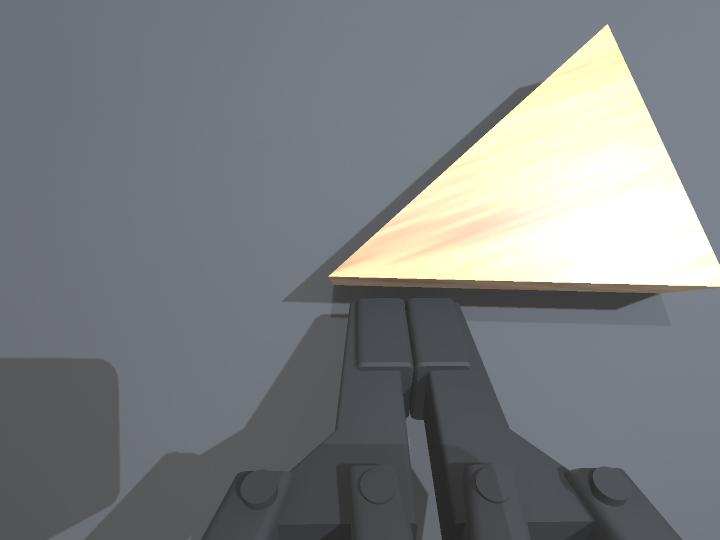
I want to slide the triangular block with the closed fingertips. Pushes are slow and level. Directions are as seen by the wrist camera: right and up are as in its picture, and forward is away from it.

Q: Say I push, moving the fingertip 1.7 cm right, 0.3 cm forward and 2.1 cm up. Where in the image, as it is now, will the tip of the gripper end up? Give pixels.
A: (481, 229)

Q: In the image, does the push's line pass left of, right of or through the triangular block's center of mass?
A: Left of it

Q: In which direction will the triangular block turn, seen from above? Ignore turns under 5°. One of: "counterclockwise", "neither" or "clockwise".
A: clockwise
